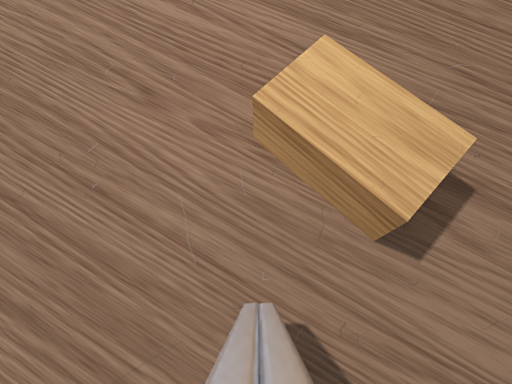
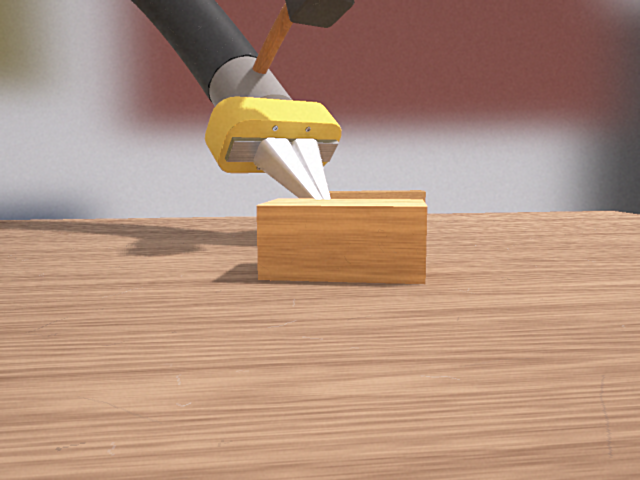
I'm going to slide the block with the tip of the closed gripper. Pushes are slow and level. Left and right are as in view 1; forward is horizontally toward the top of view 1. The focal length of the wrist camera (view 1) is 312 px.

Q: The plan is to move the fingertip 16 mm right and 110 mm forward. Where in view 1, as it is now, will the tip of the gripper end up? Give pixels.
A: [286, 100]

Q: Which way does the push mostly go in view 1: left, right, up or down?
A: up

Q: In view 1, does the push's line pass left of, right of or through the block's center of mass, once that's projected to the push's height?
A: Left of it

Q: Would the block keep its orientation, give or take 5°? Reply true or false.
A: false

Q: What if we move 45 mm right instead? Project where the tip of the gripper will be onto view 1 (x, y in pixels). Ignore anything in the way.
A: [360, 308]
